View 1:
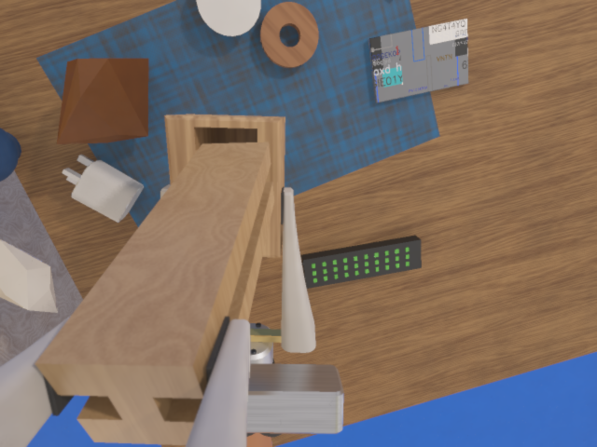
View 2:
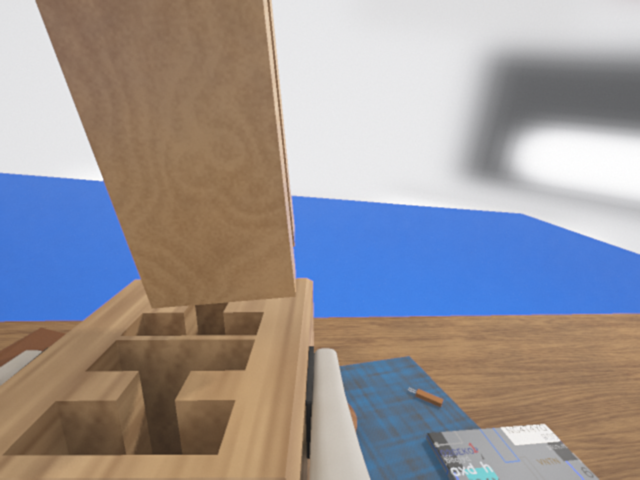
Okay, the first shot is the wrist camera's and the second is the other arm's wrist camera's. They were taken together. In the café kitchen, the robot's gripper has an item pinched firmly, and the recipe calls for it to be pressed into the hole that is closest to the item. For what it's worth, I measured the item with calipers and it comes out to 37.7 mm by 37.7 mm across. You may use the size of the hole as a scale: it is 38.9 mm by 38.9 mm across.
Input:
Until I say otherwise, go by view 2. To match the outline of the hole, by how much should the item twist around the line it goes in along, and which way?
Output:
Clockwise, 4°.
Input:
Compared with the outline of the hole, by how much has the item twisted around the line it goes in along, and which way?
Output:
Anticlockwise, 4°.
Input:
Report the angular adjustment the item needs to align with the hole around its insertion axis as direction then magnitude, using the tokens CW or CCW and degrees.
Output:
CW 4
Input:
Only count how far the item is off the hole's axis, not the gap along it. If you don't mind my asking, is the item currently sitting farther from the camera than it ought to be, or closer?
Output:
closer
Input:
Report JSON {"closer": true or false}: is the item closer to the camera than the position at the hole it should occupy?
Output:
{"closer": true}
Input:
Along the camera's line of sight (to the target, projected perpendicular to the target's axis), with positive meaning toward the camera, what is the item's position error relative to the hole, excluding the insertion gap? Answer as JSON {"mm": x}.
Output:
{"mm": 8.5}
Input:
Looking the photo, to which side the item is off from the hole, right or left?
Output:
Right
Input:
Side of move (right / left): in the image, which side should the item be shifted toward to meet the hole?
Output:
Left
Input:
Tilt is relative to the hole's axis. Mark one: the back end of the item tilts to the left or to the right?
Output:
left
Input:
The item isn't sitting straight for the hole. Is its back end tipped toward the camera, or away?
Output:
Toward
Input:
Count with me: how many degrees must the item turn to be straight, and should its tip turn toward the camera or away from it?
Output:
15 degrees, toward the camera.
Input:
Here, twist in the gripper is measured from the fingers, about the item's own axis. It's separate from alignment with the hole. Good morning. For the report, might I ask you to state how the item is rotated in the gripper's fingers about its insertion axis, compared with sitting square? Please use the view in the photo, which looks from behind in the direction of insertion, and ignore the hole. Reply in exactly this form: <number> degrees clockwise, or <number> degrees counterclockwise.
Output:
4 degrees counterclockwise
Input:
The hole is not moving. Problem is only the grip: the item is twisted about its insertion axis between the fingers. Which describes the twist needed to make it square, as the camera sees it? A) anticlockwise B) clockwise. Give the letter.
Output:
B
